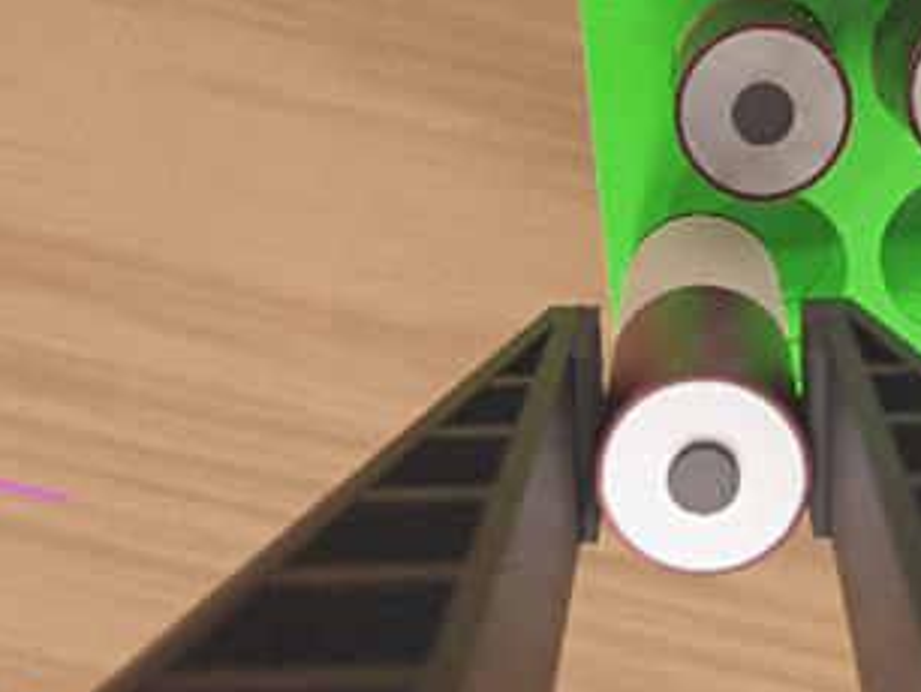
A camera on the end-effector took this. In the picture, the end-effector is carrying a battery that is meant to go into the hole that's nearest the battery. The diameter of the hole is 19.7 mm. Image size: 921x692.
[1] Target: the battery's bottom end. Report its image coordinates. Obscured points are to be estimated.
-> [700, 286]

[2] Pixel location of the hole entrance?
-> [767, 270]

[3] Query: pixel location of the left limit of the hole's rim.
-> [686, 270]

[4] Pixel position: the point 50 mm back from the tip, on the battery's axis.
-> [702, 420]

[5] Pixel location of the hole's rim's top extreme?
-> [769, 190]

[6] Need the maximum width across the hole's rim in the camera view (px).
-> 162 px

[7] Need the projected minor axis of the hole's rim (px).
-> 156 px

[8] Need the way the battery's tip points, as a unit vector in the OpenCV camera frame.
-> [0.04, -0.35, 0.94]

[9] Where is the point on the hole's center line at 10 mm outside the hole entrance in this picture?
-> [770, 291]

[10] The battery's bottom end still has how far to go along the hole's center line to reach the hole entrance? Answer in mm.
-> Unclear when looking along the axis: about 0 to 21 mm. A look from the side would help.

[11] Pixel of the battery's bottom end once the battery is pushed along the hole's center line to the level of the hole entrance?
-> [700, 275]

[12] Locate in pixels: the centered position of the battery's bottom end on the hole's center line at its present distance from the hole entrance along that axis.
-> [769, 282]

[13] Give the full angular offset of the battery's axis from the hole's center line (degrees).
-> 0.0°
